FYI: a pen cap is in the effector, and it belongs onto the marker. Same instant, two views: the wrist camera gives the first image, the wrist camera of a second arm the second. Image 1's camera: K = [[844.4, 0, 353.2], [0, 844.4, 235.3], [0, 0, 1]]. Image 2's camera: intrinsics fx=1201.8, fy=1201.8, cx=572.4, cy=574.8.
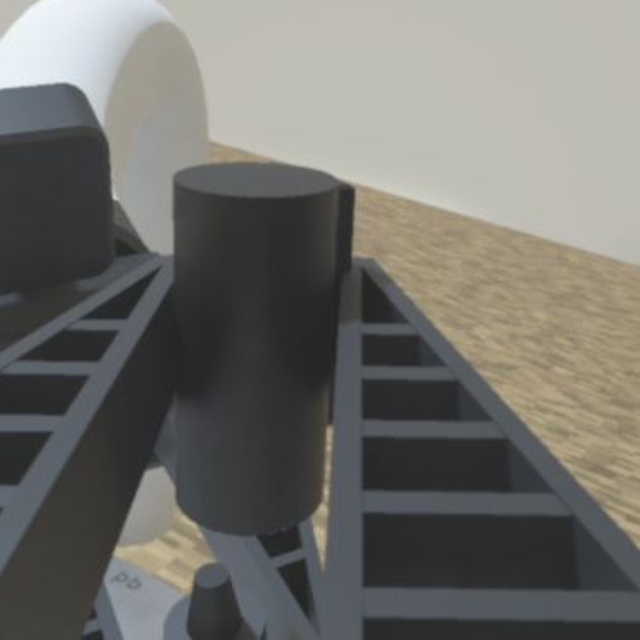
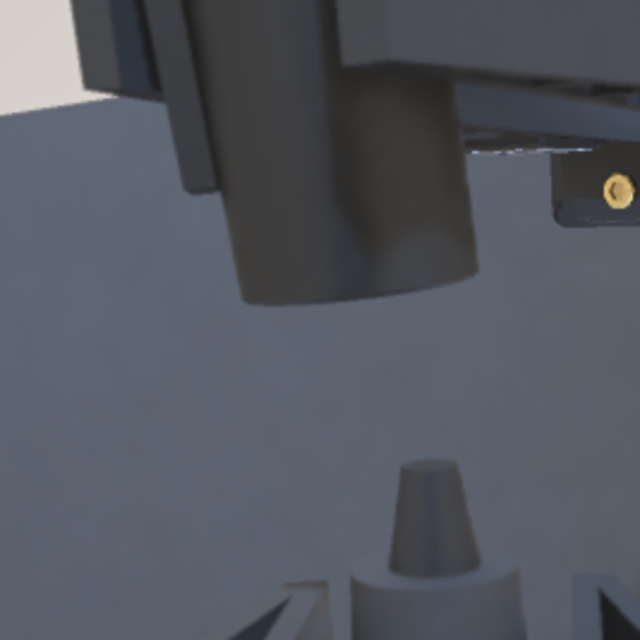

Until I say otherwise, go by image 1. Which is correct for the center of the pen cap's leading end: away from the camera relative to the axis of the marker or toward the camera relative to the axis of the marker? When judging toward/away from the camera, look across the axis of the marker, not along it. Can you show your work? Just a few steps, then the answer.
Image 1: leading end at (250, 492), marker at (211, 574)
Image 2: leading end at (362, 286), marker at (429, 464)
Let g be the gap along the axis, d the offset away from image 1's camera, and s the offset to the right in image 1
s ≈ 5.5 mm
In image 1 it looks 9.2 mm out along the axis: 0.74 g + 0.67 d - 0.02 s = 9.2
In image 2 it looks 14.3 mm out along the axis: 0.98 g - 0.18 d + 0.08 s = 14.3
Solving: g = 13.9 mm, d = -1.4 mm
Final answer: Toward
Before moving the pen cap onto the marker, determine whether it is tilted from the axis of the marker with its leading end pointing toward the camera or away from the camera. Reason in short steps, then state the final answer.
If it were straight, the pen cap would be seen about 52° from end-on
It's seen about 57° from end-on
Its back end leans 57 - 52 = 5° away from the camera, so its leading end points toward the camera
Final answer: Toward
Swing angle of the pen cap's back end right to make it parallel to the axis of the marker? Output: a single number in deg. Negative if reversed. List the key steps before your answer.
Leading end at (250, 492)
30 mm back along its center line: (254, 268)
If it were straight, that would be at (241, 276)
The difference has a component of 14.1 px right
At about 8.66 px/mm, that's 14.1 / 8.66 = 1.6 mm
Its back end leans asin(1.6 / 30) = 3° that way, so its leading end points left
Final answer: -3
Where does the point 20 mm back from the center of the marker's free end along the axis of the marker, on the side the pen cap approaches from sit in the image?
(203, 448)
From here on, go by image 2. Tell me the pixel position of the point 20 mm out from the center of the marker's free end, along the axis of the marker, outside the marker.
(413, 203)
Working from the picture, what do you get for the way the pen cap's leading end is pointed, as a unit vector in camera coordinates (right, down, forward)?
[0.10, 0.93, 0.34]
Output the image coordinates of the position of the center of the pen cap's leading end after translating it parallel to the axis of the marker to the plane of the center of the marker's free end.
(374, 458)
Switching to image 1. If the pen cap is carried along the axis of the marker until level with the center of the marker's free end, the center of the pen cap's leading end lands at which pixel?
(253, 577)
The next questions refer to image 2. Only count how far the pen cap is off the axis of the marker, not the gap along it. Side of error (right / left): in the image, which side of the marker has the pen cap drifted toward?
Left
